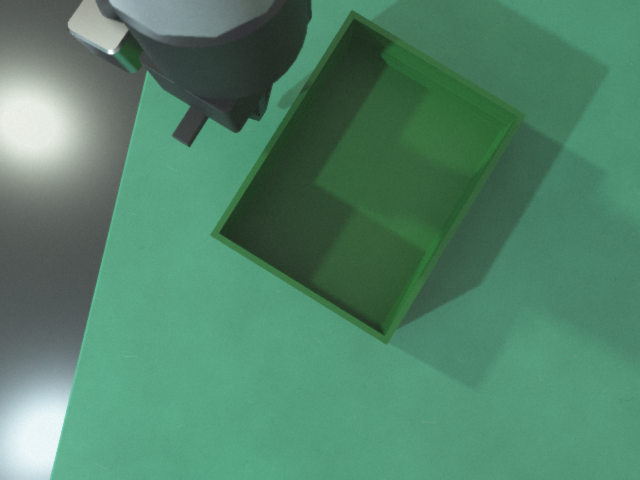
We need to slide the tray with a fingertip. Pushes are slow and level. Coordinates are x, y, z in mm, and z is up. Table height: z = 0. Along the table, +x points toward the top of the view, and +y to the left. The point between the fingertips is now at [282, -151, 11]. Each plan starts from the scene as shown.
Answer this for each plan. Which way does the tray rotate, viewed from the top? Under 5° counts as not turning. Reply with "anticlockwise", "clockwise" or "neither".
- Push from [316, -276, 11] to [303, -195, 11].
anticlockwise
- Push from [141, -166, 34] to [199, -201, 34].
neither
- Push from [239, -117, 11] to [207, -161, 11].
anticlockwise
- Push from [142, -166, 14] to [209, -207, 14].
neither
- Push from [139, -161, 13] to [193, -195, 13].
neither
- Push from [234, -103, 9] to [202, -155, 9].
anticlockwise
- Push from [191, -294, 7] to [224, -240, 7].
neither
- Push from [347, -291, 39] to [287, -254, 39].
neither
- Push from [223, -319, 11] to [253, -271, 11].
anticlockwise
